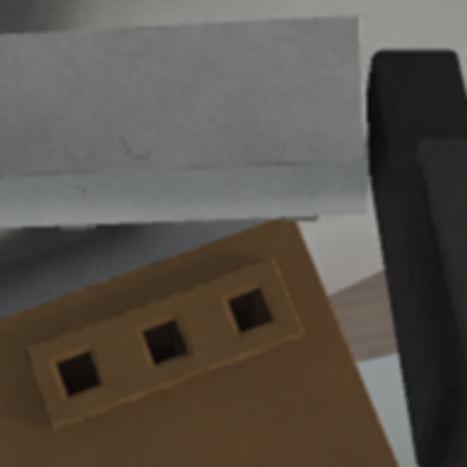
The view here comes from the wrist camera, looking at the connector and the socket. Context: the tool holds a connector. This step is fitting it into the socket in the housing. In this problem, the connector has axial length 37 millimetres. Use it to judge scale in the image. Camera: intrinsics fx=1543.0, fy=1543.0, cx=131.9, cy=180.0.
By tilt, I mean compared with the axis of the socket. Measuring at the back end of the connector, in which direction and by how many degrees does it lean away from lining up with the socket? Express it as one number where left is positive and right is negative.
+8°
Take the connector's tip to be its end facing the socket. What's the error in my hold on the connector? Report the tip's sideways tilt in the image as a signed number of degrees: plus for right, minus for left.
8°
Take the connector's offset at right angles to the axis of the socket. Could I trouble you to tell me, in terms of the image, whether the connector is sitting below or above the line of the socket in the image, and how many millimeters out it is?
Above, 7.0 mm
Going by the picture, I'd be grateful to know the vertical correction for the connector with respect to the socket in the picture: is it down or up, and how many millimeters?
Down, 7.0 mm
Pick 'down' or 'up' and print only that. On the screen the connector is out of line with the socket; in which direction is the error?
up
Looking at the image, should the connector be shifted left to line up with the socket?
Yes
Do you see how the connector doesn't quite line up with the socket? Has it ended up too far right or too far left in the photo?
It's ended up too far right.
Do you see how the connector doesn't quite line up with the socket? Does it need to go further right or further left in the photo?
It needs to go further left.
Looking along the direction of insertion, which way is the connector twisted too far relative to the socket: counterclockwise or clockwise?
clockwise
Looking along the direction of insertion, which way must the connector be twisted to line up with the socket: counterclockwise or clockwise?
counterclockwise
